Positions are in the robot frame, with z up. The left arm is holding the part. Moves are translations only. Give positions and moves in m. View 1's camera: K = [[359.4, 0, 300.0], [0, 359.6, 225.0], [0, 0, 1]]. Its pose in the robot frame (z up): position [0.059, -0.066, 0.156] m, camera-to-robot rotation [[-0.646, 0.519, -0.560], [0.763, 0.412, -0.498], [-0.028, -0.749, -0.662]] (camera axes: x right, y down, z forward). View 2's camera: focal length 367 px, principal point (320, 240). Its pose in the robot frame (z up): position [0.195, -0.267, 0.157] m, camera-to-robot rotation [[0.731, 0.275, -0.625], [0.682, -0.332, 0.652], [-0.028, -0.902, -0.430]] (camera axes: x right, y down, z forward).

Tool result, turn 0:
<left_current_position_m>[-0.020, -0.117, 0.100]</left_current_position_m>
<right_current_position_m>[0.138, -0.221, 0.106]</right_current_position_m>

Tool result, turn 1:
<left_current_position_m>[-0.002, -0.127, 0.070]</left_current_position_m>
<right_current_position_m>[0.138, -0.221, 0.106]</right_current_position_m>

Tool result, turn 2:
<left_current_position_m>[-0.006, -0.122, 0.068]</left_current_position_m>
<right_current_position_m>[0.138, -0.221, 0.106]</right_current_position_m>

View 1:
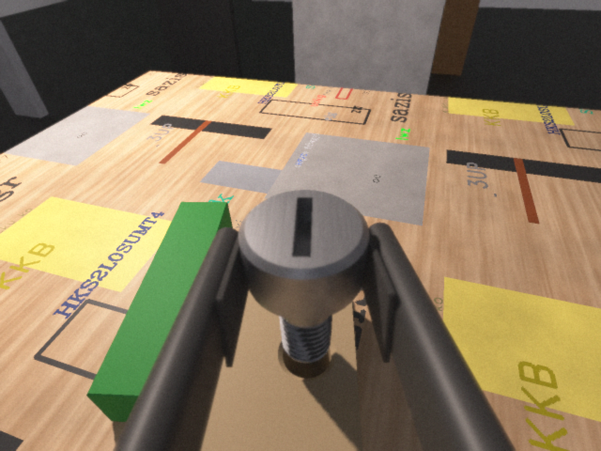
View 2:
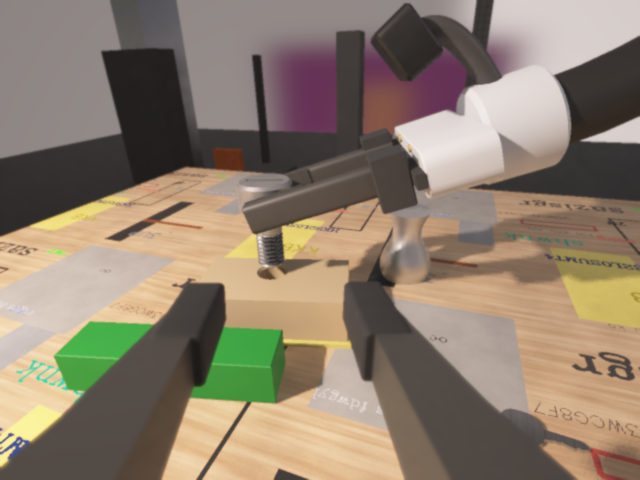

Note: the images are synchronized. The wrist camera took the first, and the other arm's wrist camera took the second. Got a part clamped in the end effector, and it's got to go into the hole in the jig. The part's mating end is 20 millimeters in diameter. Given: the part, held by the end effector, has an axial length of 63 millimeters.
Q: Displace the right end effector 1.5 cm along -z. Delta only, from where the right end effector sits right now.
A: [0.000, 0.000, -0.015]
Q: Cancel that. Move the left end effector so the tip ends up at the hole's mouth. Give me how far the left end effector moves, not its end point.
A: [0.000, 0.000, -0.008]
